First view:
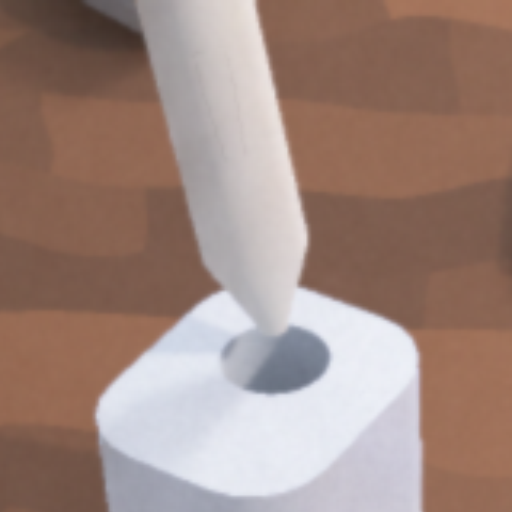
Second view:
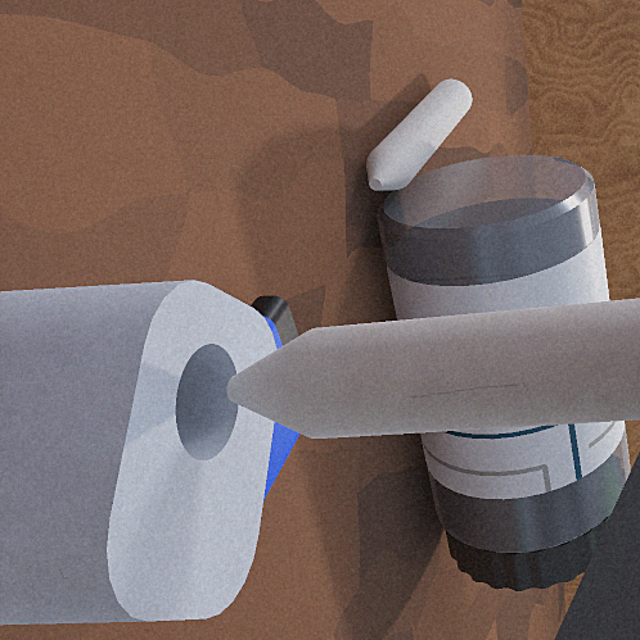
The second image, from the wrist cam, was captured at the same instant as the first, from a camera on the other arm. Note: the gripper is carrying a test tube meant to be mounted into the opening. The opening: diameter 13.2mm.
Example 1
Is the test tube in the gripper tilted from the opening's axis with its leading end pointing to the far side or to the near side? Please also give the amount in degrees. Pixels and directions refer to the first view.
5 degrees to the near side

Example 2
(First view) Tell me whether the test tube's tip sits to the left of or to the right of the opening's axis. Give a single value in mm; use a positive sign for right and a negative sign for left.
0.2

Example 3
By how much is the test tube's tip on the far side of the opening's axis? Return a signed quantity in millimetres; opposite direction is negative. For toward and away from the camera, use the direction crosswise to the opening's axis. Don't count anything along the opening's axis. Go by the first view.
1.3

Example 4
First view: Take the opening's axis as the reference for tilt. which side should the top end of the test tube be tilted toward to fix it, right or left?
right

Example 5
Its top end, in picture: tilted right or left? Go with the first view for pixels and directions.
left
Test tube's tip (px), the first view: (274, 328)
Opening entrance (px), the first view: (274, 358)
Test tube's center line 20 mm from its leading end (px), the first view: (238, 179)
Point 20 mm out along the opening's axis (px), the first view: (264, 217)
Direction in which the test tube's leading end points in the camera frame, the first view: [0.19, 0.72, 0.66]
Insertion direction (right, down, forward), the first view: [0.04, 0.68, 0.73]
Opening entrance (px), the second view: (209, 401)
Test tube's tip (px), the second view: (235, 388)
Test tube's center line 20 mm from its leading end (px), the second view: (389, 377)
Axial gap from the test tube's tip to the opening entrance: 3.4 mm
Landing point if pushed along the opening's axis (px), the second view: (208, 390)
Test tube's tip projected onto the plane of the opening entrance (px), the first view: (276, 351)

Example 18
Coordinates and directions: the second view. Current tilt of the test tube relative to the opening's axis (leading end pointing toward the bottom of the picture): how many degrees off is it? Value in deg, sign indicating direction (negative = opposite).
1

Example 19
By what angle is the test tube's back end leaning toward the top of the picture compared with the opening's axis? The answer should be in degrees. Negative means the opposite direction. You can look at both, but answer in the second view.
1

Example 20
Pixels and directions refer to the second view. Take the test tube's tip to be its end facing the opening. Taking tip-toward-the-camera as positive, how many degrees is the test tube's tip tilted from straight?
-10 degrees

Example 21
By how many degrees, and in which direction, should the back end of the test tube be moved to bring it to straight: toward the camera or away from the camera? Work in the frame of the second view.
10°, away from the camera
